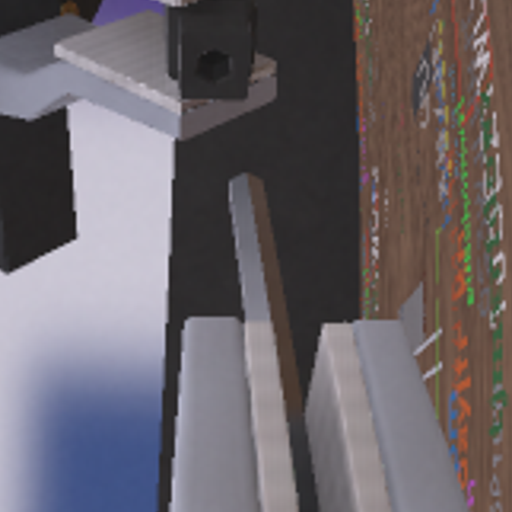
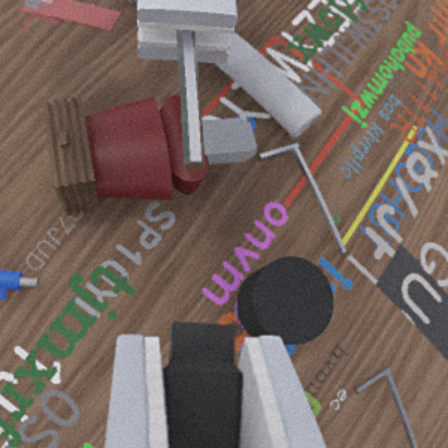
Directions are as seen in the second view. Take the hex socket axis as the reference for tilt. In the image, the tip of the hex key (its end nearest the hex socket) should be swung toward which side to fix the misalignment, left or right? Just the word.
left
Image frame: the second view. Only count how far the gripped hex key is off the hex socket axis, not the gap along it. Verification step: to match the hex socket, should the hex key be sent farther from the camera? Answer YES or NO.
NO
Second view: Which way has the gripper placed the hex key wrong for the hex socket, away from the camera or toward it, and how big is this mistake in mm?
Away from the camera, 0.8 mm.
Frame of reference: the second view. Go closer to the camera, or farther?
Closer.
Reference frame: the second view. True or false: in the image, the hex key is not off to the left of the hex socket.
False
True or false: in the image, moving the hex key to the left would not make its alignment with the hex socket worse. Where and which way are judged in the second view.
False
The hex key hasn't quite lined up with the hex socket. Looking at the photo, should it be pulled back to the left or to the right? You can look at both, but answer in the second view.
It should be pulled back to the right.
